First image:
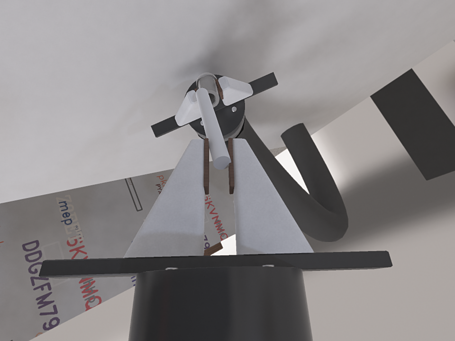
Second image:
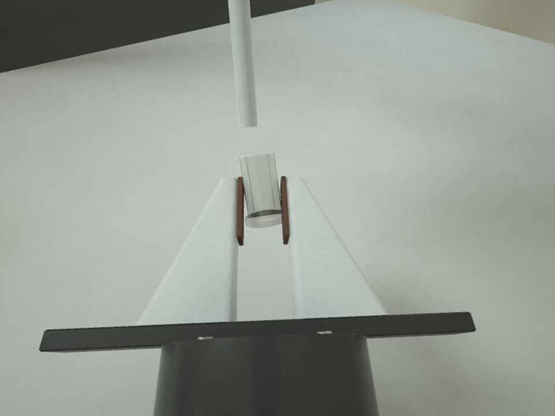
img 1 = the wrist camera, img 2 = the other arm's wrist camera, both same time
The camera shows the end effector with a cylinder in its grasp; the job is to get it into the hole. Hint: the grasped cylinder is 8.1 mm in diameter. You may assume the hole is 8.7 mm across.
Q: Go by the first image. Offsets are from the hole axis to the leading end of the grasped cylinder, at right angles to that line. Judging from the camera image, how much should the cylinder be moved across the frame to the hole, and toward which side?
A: 5 mm toward the right

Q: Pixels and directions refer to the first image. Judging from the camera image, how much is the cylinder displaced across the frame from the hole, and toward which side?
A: 5 mm toward the left

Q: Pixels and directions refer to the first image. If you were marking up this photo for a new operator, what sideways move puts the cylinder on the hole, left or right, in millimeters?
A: Right, 5 mm

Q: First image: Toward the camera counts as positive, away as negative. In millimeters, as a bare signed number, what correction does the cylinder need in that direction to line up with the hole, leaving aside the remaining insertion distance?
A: -11

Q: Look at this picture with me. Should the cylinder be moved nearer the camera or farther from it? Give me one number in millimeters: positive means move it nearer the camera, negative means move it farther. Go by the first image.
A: -11 mm

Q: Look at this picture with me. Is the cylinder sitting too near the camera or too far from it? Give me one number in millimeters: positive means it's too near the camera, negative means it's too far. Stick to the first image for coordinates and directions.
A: +11 mm

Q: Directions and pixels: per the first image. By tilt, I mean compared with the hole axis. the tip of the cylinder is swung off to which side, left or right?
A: left

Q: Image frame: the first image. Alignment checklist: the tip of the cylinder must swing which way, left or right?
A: right

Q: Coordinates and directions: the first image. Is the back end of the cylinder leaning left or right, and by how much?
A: Right, 4.5°
